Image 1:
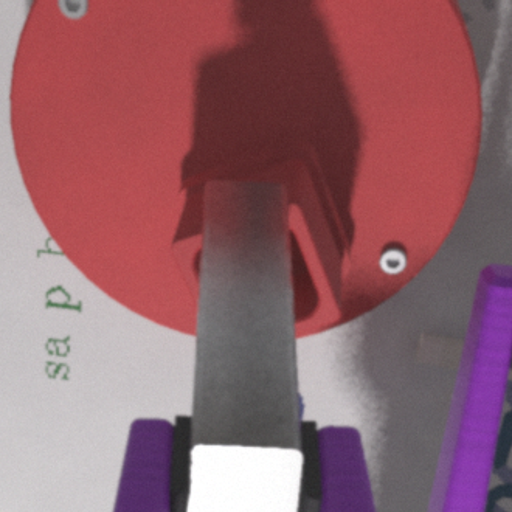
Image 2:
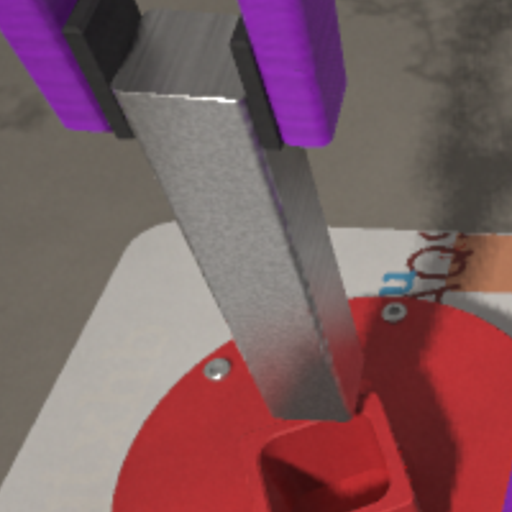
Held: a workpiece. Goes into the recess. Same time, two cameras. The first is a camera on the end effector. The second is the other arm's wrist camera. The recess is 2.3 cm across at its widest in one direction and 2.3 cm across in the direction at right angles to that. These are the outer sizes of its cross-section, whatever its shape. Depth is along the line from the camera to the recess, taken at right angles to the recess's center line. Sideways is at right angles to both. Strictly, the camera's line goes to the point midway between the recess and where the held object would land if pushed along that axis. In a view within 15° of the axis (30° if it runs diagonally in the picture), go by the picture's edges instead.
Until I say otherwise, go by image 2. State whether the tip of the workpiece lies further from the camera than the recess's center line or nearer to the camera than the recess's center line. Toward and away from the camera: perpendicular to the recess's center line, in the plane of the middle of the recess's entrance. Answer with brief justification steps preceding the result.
Image 2: leading end at [318, 385], recess at [323, 467]
Image 1: leading end at [244, 218], recess at [256, 282]
Let g be the gap along the axis, d the offset away from image 2's camera, and s the offset to the right in image 2
s ≈ 5.8 mm
In image 2 it looks 15.6 mm out along the axis: 0.57 g + 0.82 d - 0.02 s = 15.6
In image 1 it looks -12.2 mm out along the axis: 0.44 g - 0.72 d - 0.53 s = -12.2
Solving: g = 5.0 mm, d = 15.7 mm
=> further
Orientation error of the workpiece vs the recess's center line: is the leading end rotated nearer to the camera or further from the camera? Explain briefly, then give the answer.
If it were straight, the workpiece would be seen about 39° from end-on
It's seen about 33° from end-on
Its rear end leans 39 - 33 = 6° nearer to the camera, so its leading end points further from the camera
=> further
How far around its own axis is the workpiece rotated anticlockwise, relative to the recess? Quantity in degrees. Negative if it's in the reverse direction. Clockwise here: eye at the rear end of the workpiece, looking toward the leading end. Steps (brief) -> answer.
Across its leading end, its midline runs from [277, 383] to [359, 387]
Matched to the recess, that would run from [277, 398] to [358, 373]
So it's rolled about 24° clockwise
=> -24
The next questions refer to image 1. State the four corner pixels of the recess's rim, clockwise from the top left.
[186, 252], [288, 218], [324, 312], [226, 342]
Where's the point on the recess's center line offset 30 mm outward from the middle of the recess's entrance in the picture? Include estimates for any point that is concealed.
[245, 350]
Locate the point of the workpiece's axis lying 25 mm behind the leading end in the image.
[244, 282]
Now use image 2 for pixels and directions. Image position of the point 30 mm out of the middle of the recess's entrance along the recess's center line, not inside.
[279, 379]
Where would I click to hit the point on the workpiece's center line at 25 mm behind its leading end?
[292, 316]
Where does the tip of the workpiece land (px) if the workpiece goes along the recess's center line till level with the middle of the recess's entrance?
[324, 399]
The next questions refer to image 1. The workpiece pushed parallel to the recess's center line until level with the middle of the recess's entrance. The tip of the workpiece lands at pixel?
[246, 209]
